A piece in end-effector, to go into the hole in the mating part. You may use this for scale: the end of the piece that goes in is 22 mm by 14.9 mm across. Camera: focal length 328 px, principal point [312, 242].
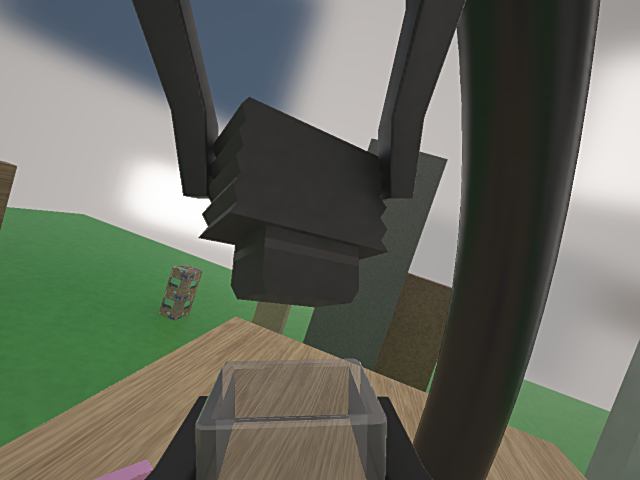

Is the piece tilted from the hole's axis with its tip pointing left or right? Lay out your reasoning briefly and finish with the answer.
Tip at [294, 301]
30 mm back along its center line: [300, 170]
If it were straight, that would be at [294, 151]
The difference has a component of 6.6 px right
At about 4.67 px/mm, that's 6.6 / 4.67 = 1.4 mm
Its back end leans asin(1.4 / 30) = 3° that way, so its tip points left
Answer: left

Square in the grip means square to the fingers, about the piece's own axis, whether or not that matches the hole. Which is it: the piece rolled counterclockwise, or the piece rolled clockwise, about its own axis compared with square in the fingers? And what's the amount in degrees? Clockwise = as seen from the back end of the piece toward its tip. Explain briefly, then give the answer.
Across its tip, its midline runs from [250, 296] to [331, 305]
Square in the fingers, that would run from [246, 299] to [340, 303]
So it's rolled about 31° counterclockwise
Answer: 31° counterclockwise

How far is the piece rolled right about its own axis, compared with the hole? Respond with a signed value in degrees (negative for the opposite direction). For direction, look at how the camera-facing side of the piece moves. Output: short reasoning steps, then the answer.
Across its tip, its midline runs from [250, 296] to [331, 305]
Matched to the hole, that would run from [246, 299] to [340, 303]
So it's rolled about 30° right
Answer: 30

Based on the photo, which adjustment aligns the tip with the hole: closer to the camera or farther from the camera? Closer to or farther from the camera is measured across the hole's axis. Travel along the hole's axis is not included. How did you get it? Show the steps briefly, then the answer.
Tip at [294, 301], hole at [292, 385]
Gap along the axis ≈ 15.3 mm
Pushed straight in, it lands at [293, 373]
Its miss has a component of 12.5 px farther from the camera
Scale that way ≈ 2.47 px/mm
Offset = 12.5 / 2.47 = 5.1 mm
Answer: closer

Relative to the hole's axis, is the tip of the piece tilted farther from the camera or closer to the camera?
closer

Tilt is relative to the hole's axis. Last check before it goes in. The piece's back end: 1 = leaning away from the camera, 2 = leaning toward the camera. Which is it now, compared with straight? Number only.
1

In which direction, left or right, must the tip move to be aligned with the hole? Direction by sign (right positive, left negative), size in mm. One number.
-0.2

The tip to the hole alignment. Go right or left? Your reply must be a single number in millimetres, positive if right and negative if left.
-0.2

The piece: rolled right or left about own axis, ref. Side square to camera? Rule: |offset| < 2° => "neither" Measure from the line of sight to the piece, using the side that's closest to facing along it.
right

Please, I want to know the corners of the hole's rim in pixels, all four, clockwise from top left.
[234, 366], [349, 363], [367, 411], [215, 416]

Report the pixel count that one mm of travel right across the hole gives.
5.2

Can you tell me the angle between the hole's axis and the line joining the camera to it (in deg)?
62

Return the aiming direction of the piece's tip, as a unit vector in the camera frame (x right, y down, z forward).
[-0.03, 0.96, -0.29]

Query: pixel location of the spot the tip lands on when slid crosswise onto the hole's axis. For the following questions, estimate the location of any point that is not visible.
[292, 308]

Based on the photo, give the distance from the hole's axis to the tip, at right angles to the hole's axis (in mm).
5.1
